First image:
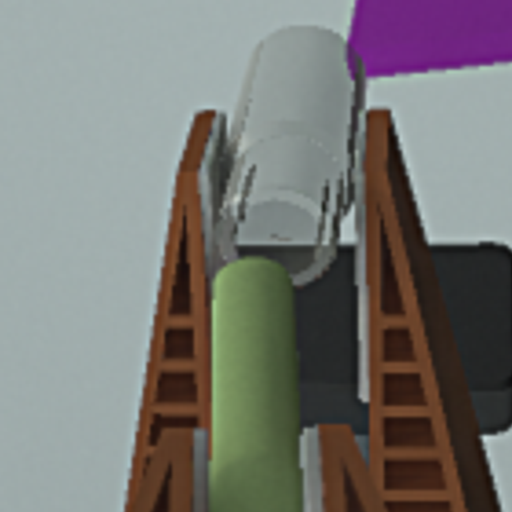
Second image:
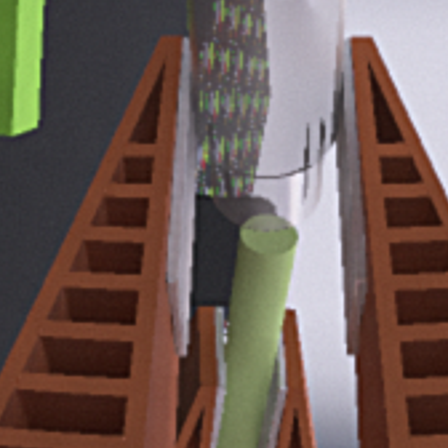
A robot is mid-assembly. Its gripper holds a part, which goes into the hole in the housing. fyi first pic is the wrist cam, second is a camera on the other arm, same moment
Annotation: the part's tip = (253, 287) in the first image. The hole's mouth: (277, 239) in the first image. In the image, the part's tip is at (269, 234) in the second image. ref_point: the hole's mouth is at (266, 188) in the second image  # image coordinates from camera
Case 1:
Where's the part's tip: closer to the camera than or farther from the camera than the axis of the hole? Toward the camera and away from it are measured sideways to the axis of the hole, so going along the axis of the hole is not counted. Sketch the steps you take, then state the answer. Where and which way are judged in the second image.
Tip at (269, 234), hole at (266, 188)
Gap along the axis ≈ 19.0 mm
Pushed straight in, it lands at (269, 156)
Its miss has a component of 32.8 px farther from the camera
Scale that way ≈ 6.1 px/mm
Offset = 32.8 / 6.1 = 5.4 mm
=> Farther

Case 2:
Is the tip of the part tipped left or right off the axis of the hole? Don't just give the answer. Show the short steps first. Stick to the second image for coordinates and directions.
Tip at (269, 234)
50 mm back along its center line: (237, 424)
If it were straight, that would be at (269, 383)
The difference has a component of 31.2 px left
At about 5.92 px/mm, that's 31.2 / 5.92 = 5.3 mm
Its back end leans asin(5.3 / 50) = 6° that way, so its tip points right
=> Right

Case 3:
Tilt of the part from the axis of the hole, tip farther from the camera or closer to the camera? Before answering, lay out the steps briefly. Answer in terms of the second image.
Tip at (269, 234)
50 mm back along its center line: (237, 424)
If it were straight, that would be at (269, 383)
The difference has a component of 43.4 px closer to the camera
At about 4.98 px/mm, that's 43.4 / 4.98 = 8.7 mm
Its back end leans asin(8.7 / 50) = 10° that way, so its tip points farther from the camera
=> Farther
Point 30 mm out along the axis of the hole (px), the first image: (249, 393)
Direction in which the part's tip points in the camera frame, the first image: [0.00, -0.46, 0.89]
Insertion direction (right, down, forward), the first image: [0.12, -0.31, 0.94]
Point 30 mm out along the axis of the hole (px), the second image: (266, 303)
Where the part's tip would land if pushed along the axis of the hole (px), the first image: (271, 198)

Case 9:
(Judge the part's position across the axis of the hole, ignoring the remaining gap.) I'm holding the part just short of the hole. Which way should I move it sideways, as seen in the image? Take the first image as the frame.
Right.

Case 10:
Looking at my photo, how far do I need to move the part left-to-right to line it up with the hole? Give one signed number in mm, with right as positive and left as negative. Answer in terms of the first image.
+1.5 mm
